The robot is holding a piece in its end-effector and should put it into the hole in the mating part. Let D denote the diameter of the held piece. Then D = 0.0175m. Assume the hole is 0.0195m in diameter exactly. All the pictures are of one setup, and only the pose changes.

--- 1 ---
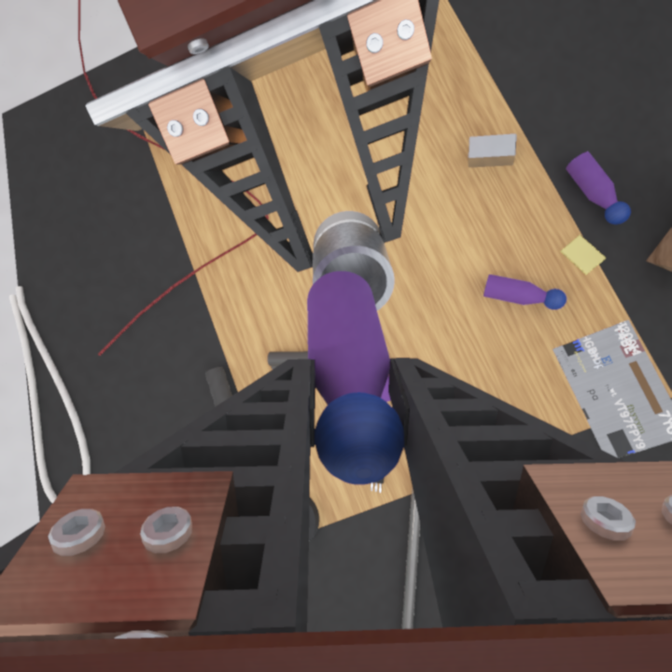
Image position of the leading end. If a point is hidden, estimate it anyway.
(339, 300)
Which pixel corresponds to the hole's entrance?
(353, 284)

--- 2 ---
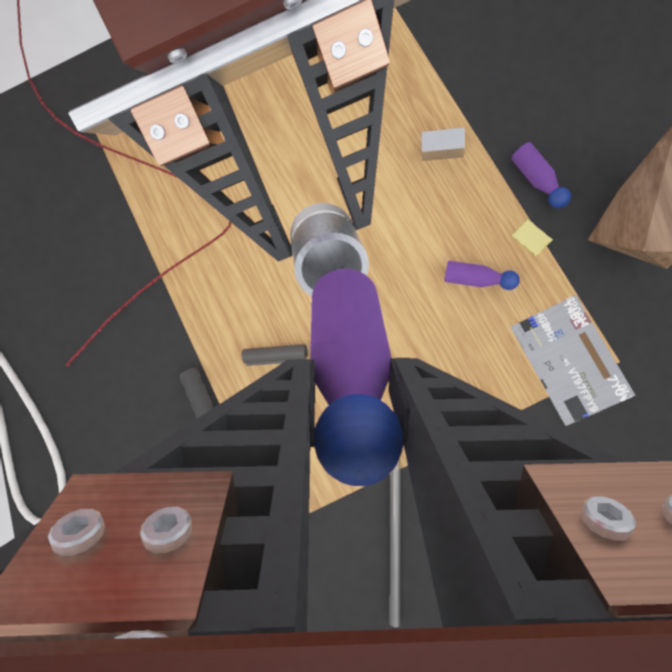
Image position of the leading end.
(344, 297)
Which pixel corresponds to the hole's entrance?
(332, 268)

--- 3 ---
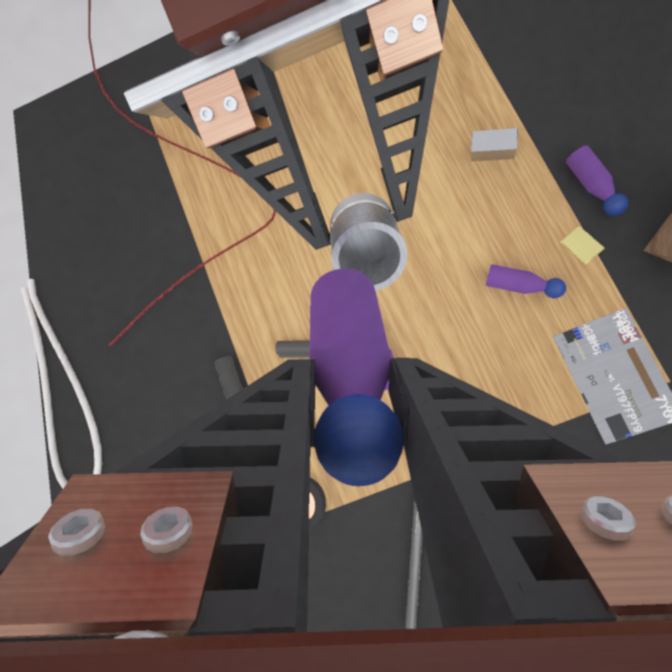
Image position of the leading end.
(343, 297)
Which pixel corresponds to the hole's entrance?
(369, 258)

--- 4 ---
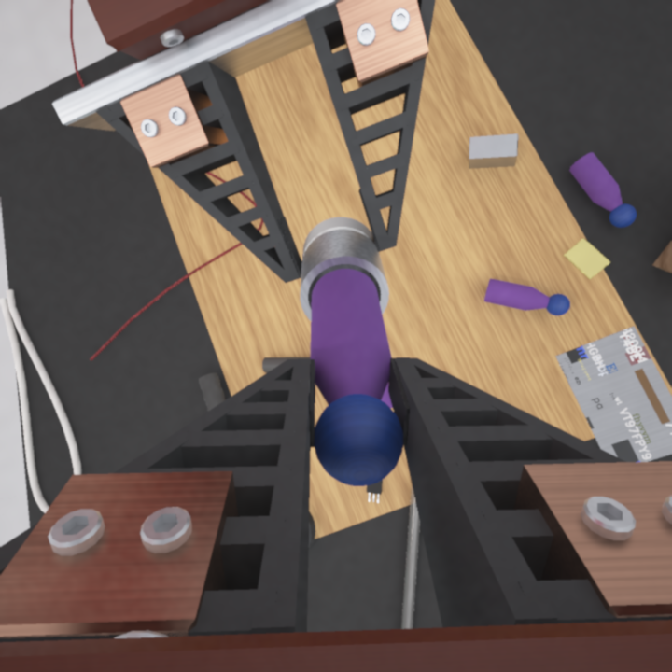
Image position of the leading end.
(344, 297)
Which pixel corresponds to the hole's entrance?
(344, 297)

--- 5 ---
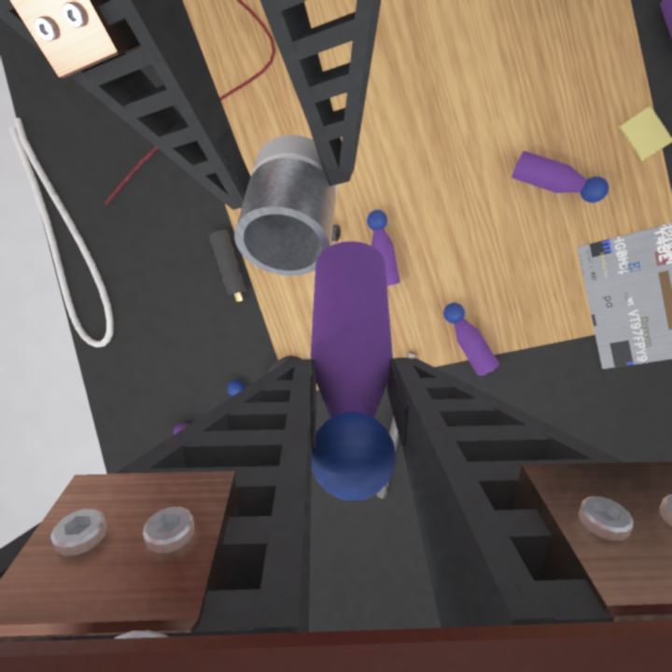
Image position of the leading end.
(350, 266)
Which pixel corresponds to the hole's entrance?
(282, 244)

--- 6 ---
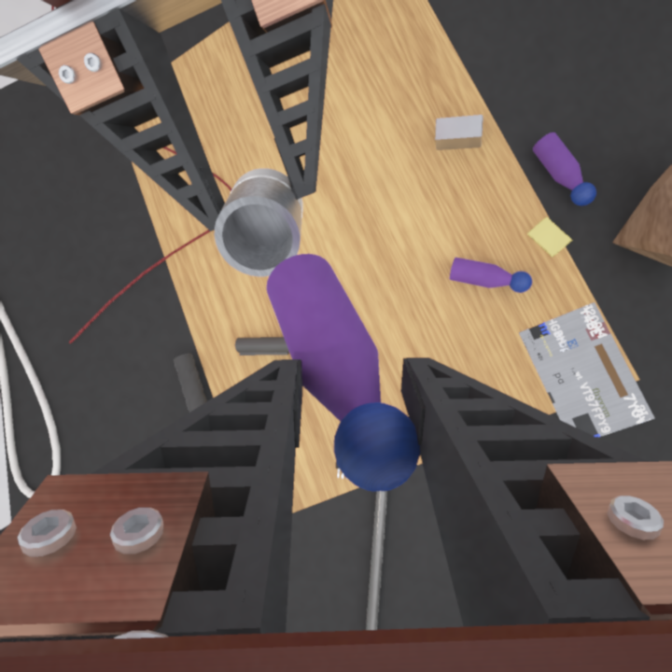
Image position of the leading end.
(299, 281)
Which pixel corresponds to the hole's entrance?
(257, 238)

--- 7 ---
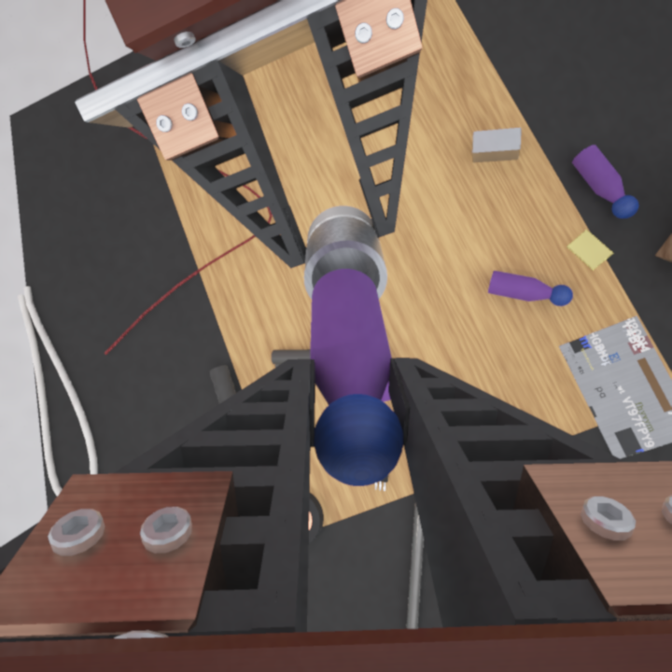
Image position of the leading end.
(344, 297)
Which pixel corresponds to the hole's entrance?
(345, 279)

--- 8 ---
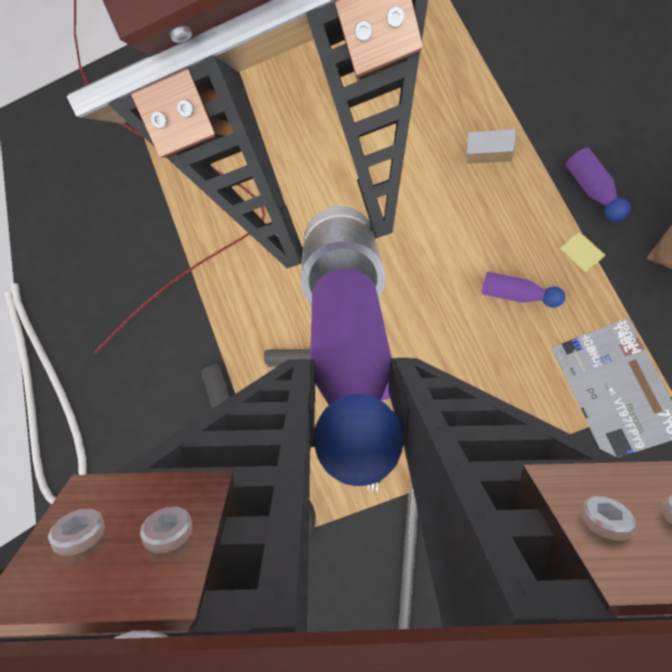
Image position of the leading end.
(344, 297)
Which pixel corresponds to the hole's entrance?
(343, 280)
